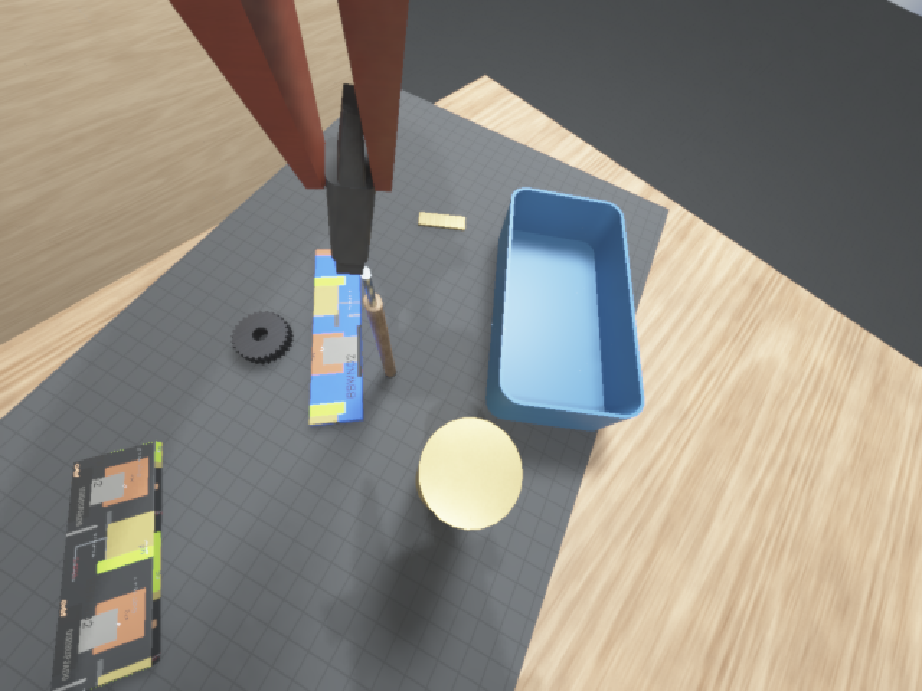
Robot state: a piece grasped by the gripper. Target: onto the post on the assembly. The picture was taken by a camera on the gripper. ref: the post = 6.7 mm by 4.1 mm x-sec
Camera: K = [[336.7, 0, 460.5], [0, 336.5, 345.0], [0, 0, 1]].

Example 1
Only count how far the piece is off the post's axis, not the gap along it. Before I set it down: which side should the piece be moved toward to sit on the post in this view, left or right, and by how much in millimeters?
Right, 4.7 millimeters
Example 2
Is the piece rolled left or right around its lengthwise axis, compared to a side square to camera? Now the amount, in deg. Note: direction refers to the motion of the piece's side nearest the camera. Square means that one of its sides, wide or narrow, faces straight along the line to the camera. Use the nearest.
Right, 2 degrees
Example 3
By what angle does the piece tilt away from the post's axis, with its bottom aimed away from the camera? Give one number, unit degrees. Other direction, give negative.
+9
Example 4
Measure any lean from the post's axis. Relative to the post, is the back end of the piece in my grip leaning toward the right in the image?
Yes
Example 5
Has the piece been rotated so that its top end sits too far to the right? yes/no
yes
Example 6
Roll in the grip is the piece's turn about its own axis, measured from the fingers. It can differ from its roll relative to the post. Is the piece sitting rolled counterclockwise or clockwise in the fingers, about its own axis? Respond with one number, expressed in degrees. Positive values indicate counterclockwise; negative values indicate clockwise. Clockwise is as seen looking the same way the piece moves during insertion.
+2
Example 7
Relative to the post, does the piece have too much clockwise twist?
Yes.
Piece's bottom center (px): [349, 260]
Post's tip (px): [365, 273]
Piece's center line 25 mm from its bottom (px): [350, 220]
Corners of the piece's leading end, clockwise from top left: [335, 244], [362, 246], [363, 275], [335, 274]
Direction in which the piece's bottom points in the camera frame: [-0.31, 0.29, 0.91]
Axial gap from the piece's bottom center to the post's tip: 13.1 mm
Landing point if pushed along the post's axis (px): [355, 279]
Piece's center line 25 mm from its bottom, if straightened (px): [334, 212]
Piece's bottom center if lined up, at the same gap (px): [360, 253]
